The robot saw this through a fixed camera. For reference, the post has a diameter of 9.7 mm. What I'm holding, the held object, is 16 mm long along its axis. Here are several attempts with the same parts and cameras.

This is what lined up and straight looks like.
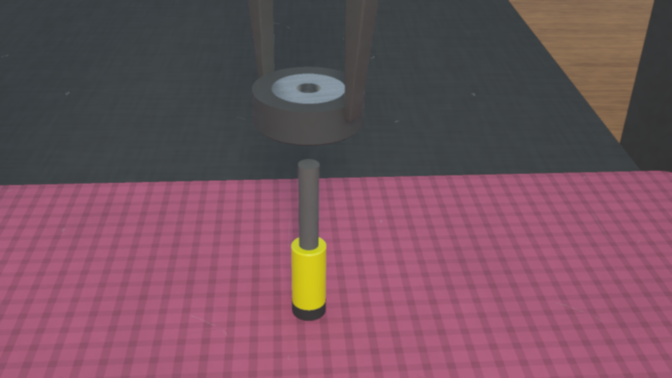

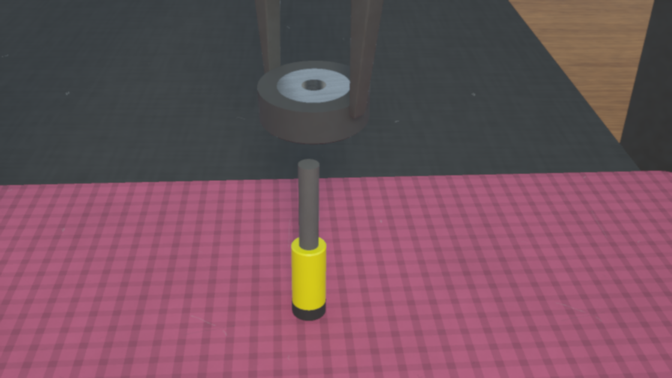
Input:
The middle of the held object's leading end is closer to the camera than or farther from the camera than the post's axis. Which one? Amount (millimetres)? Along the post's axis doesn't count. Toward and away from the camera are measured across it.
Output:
Farther, 2.3 mm
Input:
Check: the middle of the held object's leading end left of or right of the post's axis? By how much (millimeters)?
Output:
Right, 2.5 mm
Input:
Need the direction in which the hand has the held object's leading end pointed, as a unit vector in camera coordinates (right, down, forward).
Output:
[0.00, 0.82, 0.57]

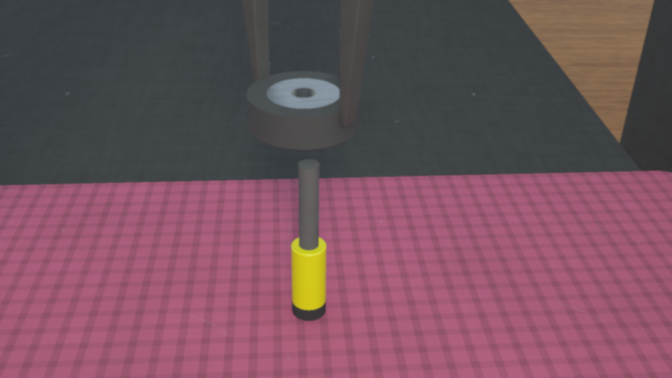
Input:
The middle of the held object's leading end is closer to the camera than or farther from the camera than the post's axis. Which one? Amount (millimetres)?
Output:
Closer, 1.8 mm
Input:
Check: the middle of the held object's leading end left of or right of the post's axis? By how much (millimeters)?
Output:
Left, 2.1 mm
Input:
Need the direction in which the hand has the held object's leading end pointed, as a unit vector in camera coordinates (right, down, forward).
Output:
[-0.02, 0.86, 0.52]

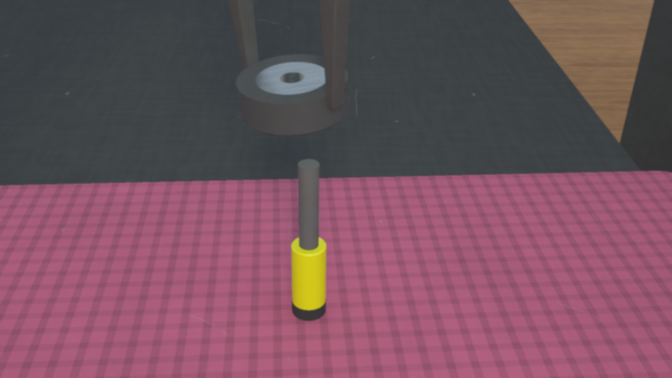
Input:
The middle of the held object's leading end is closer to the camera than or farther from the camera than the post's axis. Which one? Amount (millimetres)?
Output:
Farther, 6.5 mm
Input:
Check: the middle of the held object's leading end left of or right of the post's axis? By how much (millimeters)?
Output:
Left, 6.0 mm
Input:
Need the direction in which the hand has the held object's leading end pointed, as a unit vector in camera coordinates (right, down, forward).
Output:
[0.05, 0.82, 0.56]

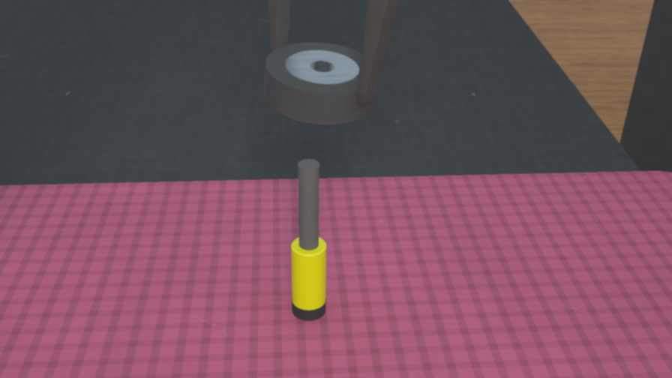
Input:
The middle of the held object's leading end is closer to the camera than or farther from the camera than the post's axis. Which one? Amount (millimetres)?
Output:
Farther, 5.1 mm
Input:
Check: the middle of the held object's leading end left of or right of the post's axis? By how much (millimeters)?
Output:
Right, 4.7 mm
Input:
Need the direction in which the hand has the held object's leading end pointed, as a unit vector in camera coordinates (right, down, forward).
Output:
[-0.09, 0.81, 0.58]

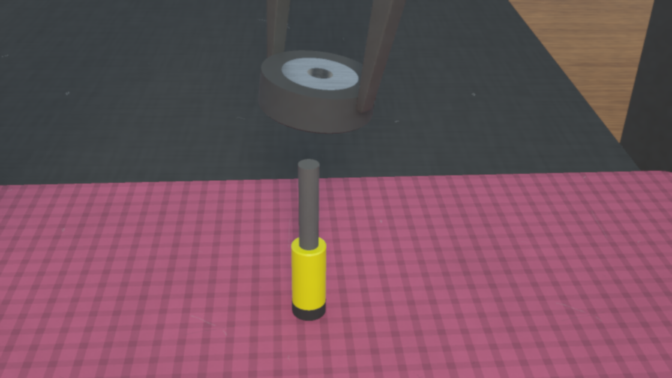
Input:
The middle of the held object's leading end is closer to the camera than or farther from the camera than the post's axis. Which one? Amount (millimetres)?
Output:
Closer, 9.2 mm
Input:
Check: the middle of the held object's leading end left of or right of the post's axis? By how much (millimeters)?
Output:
Right, 3.0 mm
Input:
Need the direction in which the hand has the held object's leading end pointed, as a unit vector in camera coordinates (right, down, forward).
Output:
[-0.14, 0.84, 0.52]

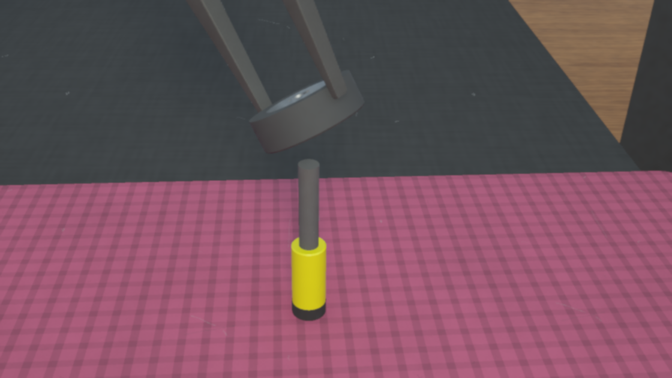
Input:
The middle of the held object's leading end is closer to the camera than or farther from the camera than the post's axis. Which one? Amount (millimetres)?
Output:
Closer, 4.2 mm
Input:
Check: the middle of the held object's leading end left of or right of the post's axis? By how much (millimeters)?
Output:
Right, 2.9 mm
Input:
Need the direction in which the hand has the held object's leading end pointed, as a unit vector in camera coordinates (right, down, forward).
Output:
[0.44, 0.87, 0.23]

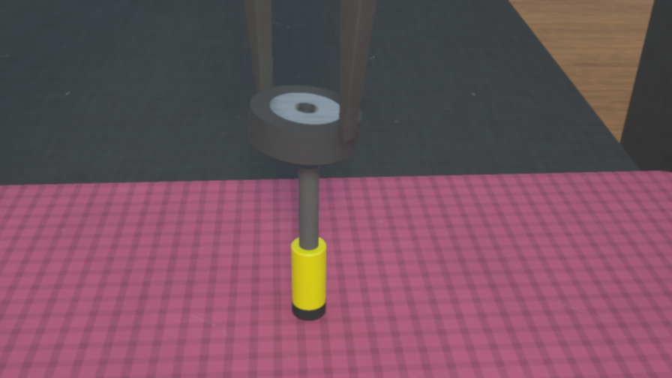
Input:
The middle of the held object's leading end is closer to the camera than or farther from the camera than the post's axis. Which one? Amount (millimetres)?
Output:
Closer, 2.9 mm
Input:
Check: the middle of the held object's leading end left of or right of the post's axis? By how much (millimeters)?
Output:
Left, 2.6 mm
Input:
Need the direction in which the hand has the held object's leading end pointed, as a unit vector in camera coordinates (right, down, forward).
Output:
[-0.13, 0.86, 0.50]
